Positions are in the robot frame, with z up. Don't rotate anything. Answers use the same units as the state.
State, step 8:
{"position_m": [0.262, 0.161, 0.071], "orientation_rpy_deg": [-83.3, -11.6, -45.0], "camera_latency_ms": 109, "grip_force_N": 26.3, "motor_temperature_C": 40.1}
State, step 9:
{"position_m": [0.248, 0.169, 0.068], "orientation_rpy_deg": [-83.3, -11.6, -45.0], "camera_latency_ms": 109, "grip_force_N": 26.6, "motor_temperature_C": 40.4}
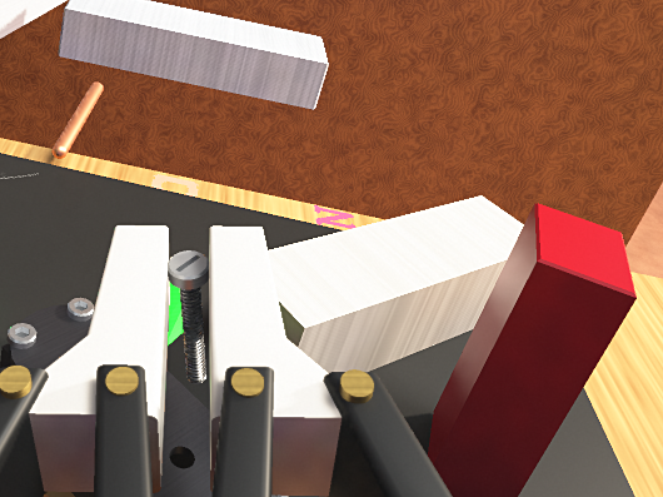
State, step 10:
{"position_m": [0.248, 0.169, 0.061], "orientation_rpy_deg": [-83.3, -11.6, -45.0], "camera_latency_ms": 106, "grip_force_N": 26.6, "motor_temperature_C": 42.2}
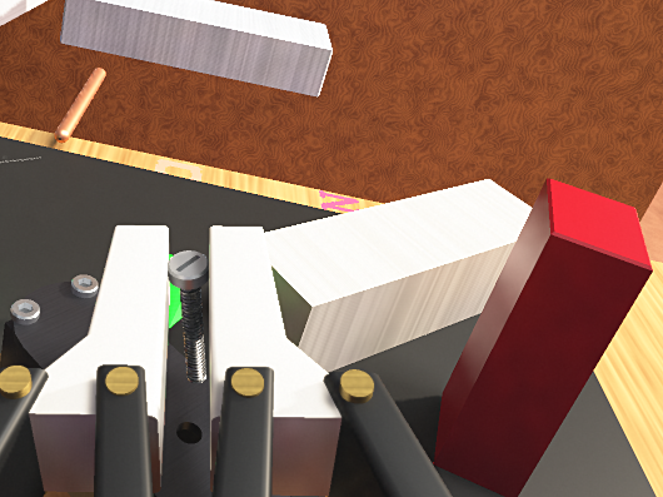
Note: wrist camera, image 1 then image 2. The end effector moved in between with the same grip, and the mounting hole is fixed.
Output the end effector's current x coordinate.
0.248 m

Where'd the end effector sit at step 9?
[0.248, 0.169, 0.068]

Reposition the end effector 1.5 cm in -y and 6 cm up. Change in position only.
[0.000, -0.015, 0.060]
